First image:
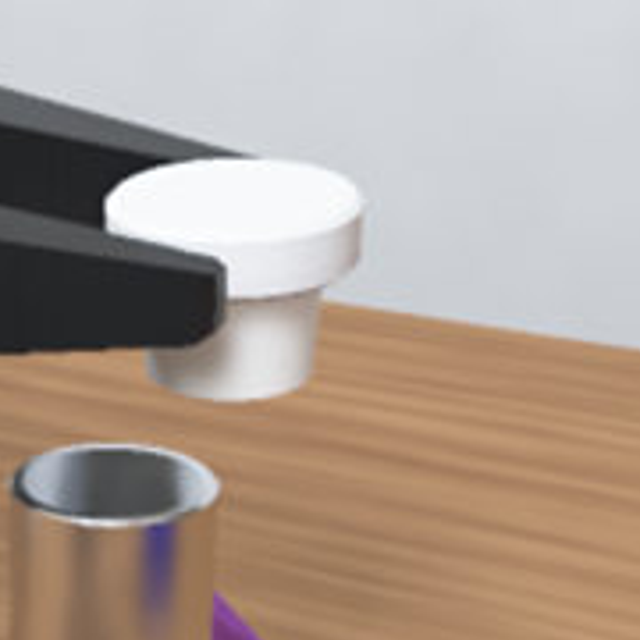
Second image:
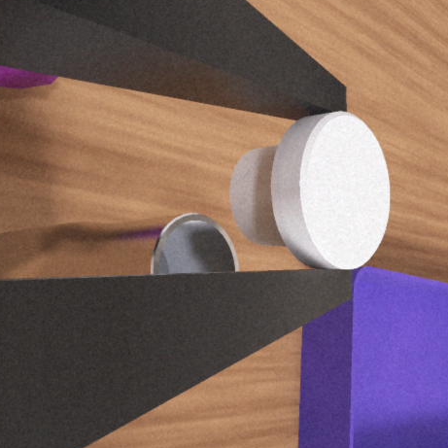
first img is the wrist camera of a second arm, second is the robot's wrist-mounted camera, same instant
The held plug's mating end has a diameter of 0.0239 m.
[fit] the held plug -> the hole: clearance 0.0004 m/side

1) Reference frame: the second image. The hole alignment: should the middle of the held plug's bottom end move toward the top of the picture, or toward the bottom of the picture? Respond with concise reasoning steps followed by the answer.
Leading end at (263, 197), hole at (199, 273)
Gap along the axis ≈ 12.2 mm
Pushed straight in, it lands at (225, 202)
Its miss has a component of 68.2 px toward the top of the picture
Scale that way ≈ 4.2 px/mm
Offset = 68.2 / 4.2 = 16.2 mm
Answer: down

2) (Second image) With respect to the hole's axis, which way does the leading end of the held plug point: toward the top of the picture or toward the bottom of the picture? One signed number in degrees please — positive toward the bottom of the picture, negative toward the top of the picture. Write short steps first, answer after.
Leading end at (263, 197)
20 mm back along its center line: (333, 191)
If it were straight, that would be at (333, 187)
The difference has a component of 4.4 px toward the bottom of the picture
At about 4.63 px/mm, that's 4.4 / 4.63 = 1.0 mm
Its tail end leans asin(1.0 / 20) = 3° that way, so its leading end points toward the top of the picture
Answer: -3

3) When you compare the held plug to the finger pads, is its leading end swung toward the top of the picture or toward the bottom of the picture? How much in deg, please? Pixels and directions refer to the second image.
up, 1°

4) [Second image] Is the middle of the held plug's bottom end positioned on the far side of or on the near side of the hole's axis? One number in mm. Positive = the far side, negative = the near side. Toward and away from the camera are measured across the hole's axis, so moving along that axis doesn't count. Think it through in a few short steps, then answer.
The second image: leading end at (263, 197), hole at (199, 273)
The first image: leading end at (228, 368), hole at (112, 481)
Let g be the gap along the axis, d the offset away from the second image's camera, and s the offset downward in the second image
s ≈ -16.2 mm
In the second image it looks 15.7 mm out along the axis: 0.7 g + 0.71 d + 0.05 s = 15.7
In the first image it looks 16.0 mm out along the axis: 0.92 g - 0.11 d - 0.37 s = 16.0
Solving: g = 12.2 mm, d = 11.2 mm
Answer: 11.2
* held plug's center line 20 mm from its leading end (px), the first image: (232, 229)
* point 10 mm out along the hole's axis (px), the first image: (114, 412)
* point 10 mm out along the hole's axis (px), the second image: (230, 271)
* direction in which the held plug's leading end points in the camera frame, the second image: [-0.79, 0.01, 0.61]
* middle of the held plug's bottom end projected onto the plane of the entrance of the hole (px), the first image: (224, 449)
